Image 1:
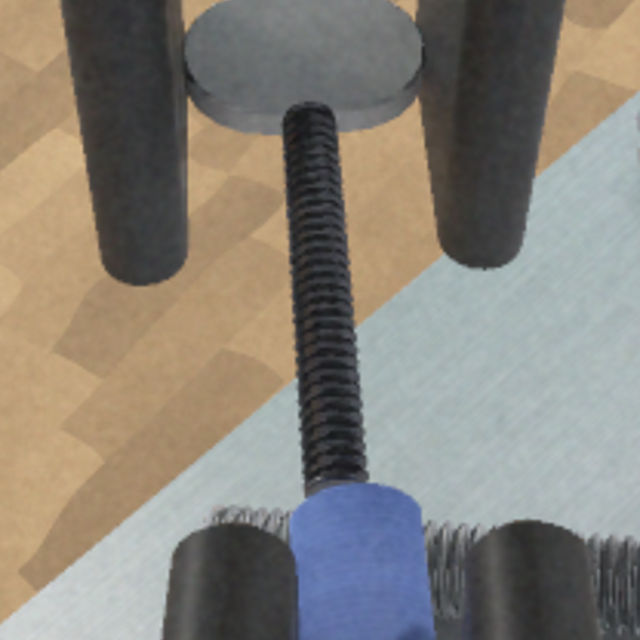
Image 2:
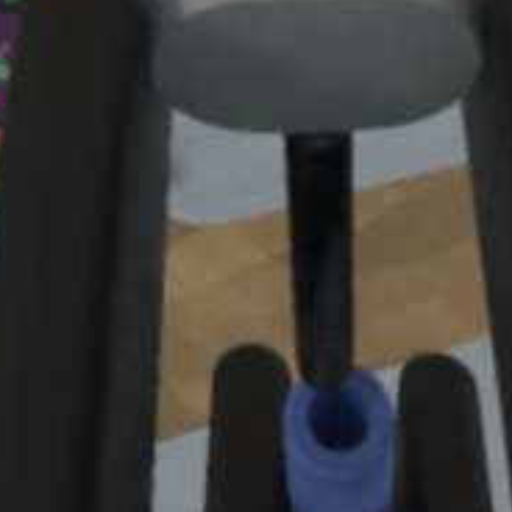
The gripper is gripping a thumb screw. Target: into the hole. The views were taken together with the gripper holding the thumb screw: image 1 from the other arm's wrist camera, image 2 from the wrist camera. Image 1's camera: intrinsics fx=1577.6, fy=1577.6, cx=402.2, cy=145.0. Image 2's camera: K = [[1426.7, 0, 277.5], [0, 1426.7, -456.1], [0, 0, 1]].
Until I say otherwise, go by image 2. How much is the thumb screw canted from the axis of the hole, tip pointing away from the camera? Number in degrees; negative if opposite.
0
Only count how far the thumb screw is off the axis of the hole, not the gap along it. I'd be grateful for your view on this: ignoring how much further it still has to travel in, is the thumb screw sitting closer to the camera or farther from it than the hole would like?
farther
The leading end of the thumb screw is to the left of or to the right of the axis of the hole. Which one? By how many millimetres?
0.8 mm left
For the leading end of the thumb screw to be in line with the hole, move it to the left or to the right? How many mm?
0.8 mm right
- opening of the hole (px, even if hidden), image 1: (355, 511)
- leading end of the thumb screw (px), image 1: (337, 494)
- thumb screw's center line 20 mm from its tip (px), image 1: (316, 222)
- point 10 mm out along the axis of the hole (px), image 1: (342, 361)
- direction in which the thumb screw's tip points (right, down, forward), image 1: [0.09, 0.76, -0.65]
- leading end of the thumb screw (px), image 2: (325, 362)
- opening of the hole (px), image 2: (339, 416)
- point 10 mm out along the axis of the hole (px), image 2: (337, 344)
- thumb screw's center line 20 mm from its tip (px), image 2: (320, 202)
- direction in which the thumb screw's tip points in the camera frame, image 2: [0.03, 0.81, 0.59]
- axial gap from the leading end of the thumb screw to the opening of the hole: 2.4 mm
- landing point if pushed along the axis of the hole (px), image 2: (325, 379)
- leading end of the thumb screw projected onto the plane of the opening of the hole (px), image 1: (339, 532)
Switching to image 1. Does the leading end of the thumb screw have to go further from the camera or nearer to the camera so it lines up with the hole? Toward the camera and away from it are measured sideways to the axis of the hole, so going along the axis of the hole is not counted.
nearer
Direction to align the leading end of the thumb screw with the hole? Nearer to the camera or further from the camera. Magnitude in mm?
2.3 mm nearer
